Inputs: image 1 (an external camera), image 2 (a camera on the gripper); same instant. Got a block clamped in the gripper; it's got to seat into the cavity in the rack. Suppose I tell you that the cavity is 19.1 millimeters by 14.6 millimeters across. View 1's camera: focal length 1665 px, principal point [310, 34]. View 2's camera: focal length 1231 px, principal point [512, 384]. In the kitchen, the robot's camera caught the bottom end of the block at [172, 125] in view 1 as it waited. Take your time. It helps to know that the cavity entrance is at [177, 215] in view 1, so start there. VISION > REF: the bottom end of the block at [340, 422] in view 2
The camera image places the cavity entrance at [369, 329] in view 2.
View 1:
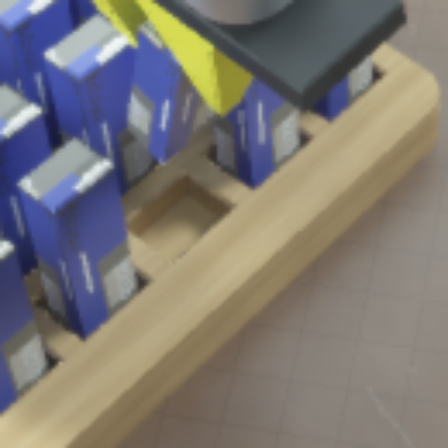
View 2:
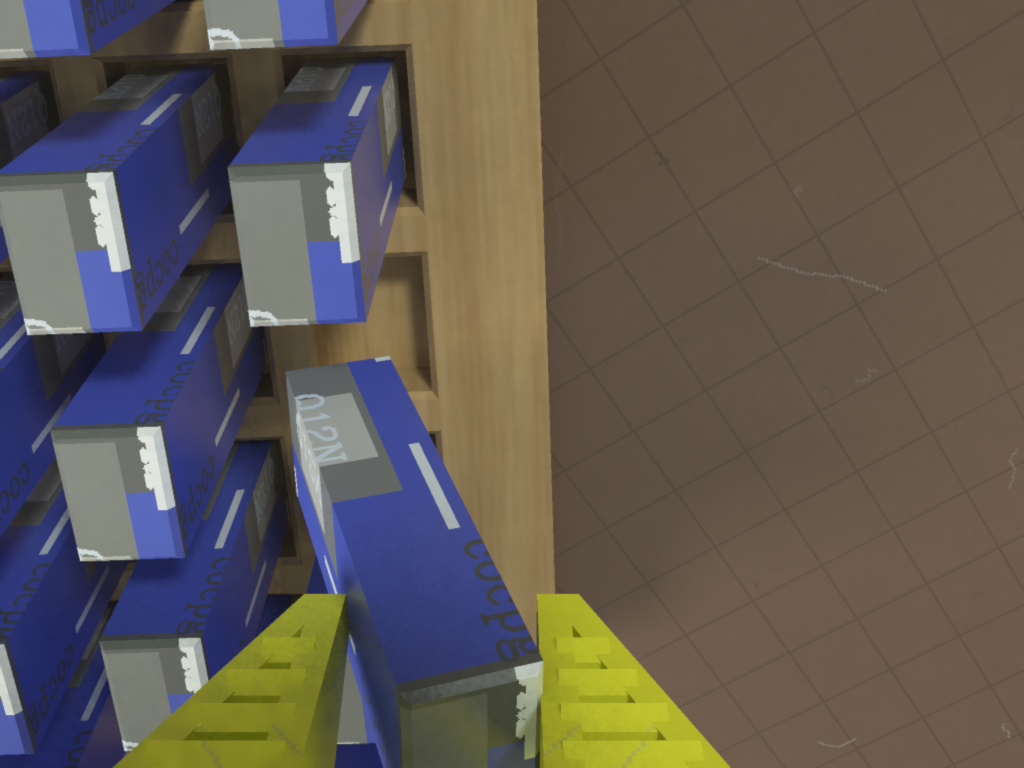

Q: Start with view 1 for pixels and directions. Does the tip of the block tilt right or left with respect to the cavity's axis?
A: left
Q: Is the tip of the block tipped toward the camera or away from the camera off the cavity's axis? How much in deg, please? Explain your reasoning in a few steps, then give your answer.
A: If it were straight, the block would be seen about 40° from end-on
It's seen about 23° from end-on
Its rear end leans 40 - 23 = 17° toward the camera, so its tip points away from the camera
Answer: away, 17°
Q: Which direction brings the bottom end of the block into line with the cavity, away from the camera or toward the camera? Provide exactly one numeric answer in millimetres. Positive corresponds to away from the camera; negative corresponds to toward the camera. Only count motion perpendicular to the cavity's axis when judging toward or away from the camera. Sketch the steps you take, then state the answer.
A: View 1: tip at [172, 125], cavity at [177, 215]
View 2: tip at [340, 422], cavity at [369, 329]
Let g be the gap along the axis, d the offset away from view 1's camera, and s the offset to the right in view 1
s ≈ 1.6 mm
In view 1 it looks 18.3 mm out along the axis: 0.6 g + 0.8 d = 18.3
In view 2 it looks -0.5 mm across the axis (right is positive): -0.94 d + 0.34 s = -0.5
Solving: g = 29.0 mm, d = 1.1 mm
Answer: -1.1
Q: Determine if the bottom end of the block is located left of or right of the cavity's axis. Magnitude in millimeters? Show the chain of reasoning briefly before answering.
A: Tip at [172, 125], cavity at [177, 215]
Gap along the axis ≈ 29.3 mm
Pushed straight in, it lands at [184, 210]
Its miss has a component of 7.3 px right
Scale that way ≈ 4.61 px/mm
Offset = 7.3 / 4.61 = 1.6 mm
Answer: right, 1.6 mm
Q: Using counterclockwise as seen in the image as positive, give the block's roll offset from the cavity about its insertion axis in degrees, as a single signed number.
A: -2
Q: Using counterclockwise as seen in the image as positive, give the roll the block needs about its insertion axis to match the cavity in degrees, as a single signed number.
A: 2
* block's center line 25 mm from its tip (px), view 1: [181, 75]
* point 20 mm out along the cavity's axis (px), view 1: [169, 158]
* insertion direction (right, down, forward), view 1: [0.03, 0.67, 0.74]
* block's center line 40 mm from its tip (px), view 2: [443, 677]
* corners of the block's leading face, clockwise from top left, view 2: [291, 373], [381, 359], [386, 468], [301, 483]
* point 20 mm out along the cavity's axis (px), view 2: [351, 399]
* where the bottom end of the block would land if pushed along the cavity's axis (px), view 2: [369, 316]
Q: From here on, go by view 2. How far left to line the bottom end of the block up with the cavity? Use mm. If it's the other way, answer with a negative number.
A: -0.5
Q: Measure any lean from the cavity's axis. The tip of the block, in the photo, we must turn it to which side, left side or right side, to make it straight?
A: right
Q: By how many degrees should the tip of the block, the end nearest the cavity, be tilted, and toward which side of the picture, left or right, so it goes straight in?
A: 19° to the right
